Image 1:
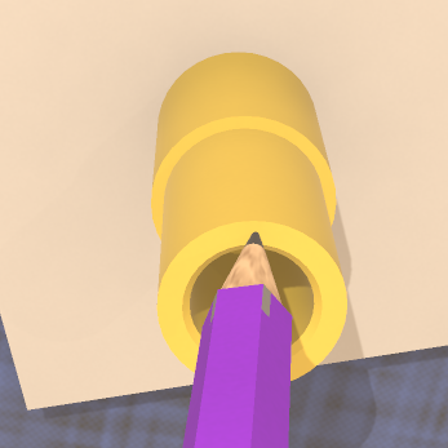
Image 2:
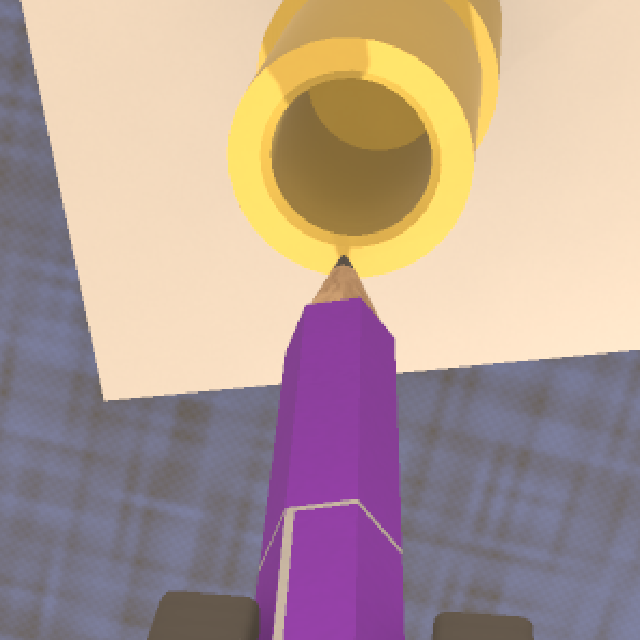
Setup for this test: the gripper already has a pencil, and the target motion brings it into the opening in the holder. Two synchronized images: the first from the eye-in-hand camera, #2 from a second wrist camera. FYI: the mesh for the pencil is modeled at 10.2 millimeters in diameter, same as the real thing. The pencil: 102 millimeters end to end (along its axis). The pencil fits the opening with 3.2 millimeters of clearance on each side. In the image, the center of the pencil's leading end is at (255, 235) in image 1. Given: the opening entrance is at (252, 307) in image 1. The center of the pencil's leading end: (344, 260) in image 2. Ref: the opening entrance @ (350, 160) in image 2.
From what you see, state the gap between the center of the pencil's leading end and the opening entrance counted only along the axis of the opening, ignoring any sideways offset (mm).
0.2 mm
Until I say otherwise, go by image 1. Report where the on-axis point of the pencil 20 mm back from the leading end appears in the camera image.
(248, 307)
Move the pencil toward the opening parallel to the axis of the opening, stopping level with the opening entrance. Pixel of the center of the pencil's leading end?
(255, 234)
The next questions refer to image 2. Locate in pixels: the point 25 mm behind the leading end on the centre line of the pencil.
(339, 352)
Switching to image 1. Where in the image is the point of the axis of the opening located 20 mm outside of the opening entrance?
(258, 387)
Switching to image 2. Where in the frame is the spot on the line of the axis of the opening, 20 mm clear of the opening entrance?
(329, 220)
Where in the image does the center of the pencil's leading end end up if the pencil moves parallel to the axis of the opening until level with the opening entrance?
(344, 259)
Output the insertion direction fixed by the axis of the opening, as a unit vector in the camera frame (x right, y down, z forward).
[0.05, -0.37, 0.93]
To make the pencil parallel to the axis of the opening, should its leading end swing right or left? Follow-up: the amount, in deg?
Right, 4.6°
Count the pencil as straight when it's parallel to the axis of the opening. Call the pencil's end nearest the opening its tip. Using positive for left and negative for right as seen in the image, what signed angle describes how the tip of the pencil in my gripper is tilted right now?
4.6°
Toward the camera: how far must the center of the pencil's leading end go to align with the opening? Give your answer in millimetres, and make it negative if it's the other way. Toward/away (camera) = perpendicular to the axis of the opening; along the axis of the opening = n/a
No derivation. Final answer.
+10.4
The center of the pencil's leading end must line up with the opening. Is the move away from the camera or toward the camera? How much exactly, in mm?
Toward, 10.4 mm
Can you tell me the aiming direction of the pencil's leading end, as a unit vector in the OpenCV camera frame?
[-0.03, -0.38, 0.92]
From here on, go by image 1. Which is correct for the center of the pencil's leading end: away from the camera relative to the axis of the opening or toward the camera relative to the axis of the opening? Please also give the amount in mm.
Toward, 10.6 mm
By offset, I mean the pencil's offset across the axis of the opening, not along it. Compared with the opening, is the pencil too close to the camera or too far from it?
Too close
